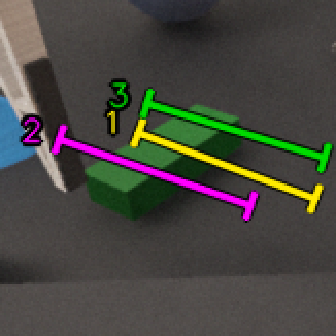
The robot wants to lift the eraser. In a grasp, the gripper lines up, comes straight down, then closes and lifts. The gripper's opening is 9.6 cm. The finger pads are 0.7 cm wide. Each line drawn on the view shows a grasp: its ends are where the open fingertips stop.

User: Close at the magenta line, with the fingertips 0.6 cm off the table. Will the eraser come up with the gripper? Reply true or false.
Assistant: true
